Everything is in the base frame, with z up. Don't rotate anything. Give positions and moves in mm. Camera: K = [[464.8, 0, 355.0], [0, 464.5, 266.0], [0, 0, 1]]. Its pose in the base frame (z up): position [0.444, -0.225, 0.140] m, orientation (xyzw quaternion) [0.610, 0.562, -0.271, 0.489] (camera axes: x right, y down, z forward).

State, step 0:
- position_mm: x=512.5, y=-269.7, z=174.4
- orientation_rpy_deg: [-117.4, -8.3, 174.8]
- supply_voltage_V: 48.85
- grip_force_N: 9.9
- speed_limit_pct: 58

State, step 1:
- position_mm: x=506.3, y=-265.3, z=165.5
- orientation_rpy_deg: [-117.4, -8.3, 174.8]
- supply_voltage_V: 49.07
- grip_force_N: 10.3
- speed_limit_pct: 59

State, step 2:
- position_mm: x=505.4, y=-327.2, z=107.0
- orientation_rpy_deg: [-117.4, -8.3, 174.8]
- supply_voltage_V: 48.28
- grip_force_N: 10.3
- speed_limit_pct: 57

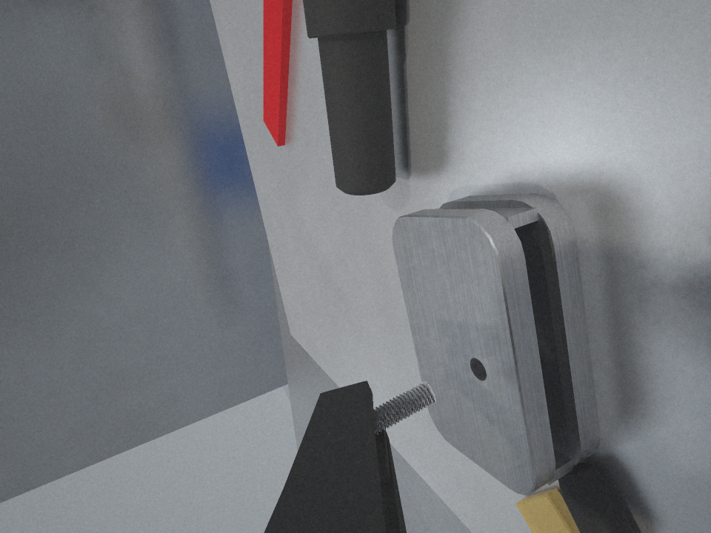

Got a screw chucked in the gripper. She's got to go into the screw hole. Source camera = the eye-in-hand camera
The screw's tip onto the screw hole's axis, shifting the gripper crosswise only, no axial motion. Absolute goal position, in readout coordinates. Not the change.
x=505.1, y=-326.5, z=107.0
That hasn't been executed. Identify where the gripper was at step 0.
x=512.5, y=-269.7, z=174.4
